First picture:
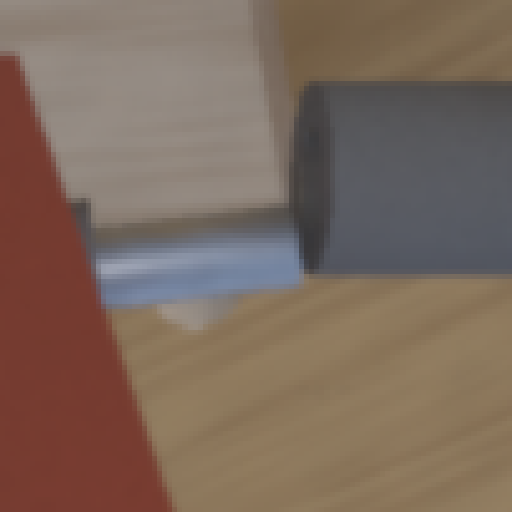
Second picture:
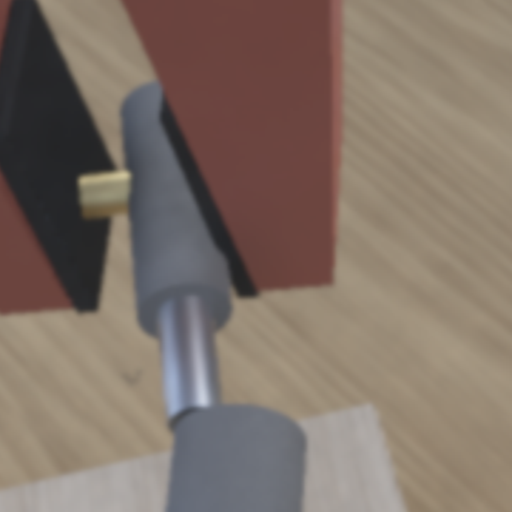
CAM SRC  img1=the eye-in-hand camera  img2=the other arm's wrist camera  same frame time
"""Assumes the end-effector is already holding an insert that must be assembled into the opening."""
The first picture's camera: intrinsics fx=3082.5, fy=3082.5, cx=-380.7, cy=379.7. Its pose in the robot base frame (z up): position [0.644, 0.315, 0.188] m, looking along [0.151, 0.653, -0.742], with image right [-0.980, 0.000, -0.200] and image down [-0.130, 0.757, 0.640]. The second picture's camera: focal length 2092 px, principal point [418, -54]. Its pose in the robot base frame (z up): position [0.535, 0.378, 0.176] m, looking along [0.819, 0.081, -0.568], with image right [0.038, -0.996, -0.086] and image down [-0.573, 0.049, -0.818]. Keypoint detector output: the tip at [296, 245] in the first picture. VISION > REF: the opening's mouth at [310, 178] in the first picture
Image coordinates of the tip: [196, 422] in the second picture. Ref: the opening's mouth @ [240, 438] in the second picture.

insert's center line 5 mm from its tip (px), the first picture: [191, 258]
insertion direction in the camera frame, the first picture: [1.00, 0.00, 0.00]
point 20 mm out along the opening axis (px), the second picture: [261, 207]
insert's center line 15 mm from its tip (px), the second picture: [178, 254]
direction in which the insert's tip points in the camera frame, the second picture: [0.16, 0.68, -0.72]
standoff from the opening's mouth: 0.5 mm
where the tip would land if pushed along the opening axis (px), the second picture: [195, 429]
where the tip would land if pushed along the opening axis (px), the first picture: [306, 245]
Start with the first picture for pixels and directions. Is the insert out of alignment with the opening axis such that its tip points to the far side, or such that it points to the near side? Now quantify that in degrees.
8 degrees to the near side
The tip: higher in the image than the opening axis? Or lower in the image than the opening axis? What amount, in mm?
3.2 mm lower
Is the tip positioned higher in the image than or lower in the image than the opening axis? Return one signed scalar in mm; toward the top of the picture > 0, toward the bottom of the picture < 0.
-3.2
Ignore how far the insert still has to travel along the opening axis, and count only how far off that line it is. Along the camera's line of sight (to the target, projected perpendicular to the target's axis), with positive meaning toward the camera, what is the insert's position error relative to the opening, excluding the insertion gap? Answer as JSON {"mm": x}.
{"mm": -0.7}
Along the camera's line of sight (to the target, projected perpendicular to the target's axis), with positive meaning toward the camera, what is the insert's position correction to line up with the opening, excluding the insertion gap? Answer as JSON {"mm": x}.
{"mm": 0.7}
